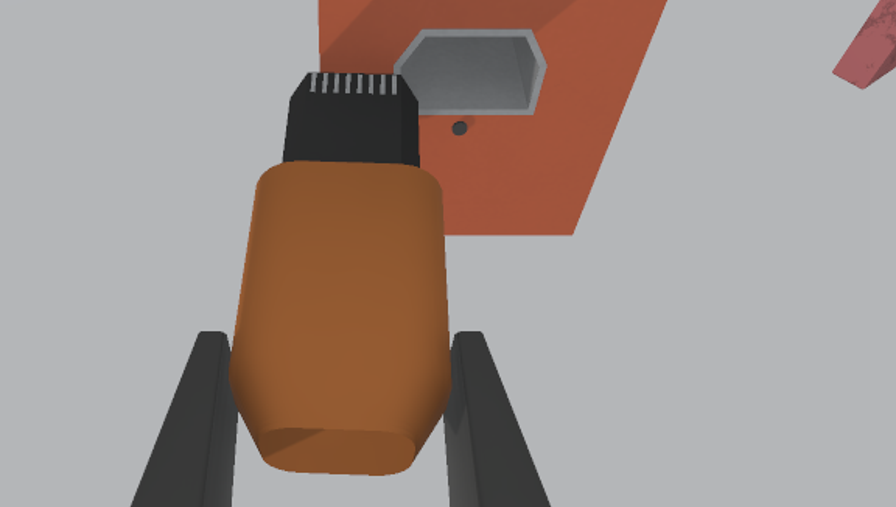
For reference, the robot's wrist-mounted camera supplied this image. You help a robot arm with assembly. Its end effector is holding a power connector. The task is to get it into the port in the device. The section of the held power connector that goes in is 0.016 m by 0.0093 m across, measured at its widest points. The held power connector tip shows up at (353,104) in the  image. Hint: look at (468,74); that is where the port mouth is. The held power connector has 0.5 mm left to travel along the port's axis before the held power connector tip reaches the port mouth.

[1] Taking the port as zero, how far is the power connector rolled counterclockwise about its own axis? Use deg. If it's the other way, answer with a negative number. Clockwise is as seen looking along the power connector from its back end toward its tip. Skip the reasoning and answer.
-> 0
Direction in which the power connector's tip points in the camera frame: [0.04, -0.85, 0.53]
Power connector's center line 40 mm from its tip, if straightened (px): (358,374)
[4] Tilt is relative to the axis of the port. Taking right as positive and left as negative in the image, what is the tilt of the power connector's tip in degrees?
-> 2°
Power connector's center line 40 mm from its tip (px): (340,375)
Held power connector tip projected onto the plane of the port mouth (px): (353,102)
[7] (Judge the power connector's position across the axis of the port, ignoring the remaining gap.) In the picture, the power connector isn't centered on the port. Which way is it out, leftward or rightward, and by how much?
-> Leftward, 14.3 mm
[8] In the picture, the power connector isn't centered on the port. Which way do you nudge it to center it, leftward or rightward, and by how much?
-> Rightward, 14.3 mm
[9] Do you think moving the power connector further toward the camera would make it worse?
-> No
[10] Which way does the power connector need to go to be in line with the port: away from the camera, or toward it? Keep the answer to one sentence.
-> It needs to go toward the camera.
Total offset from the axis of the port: 14.4 mm
